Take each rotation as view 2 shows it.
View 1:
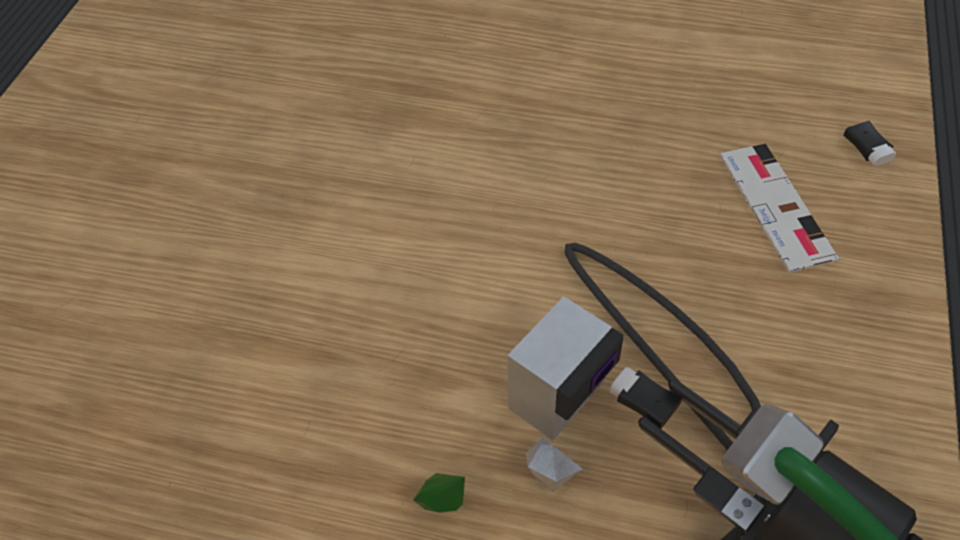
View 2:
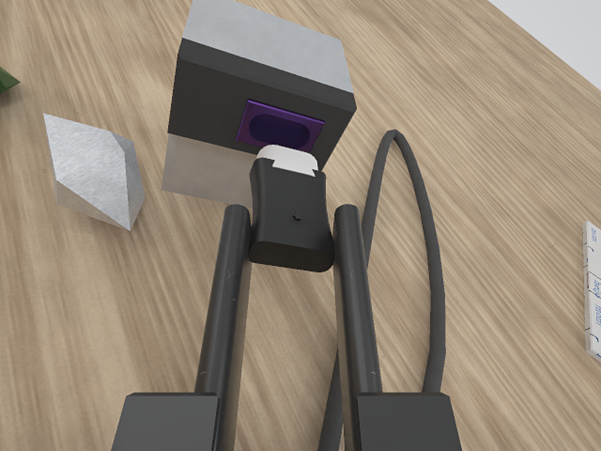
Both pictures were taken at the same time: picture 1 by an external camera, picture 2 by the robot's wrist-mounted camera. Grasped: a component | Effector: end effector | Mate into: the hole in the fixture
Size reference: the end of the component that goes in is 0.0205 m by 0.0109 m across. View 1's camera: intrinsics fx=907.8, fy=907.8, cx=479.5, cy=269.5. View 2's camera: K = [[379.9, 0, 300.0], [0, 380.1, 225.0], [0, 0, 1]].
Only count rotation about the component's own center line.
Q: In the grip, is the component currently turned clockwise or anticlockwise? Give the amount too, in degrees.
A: Clockwise, 21.0 degrees
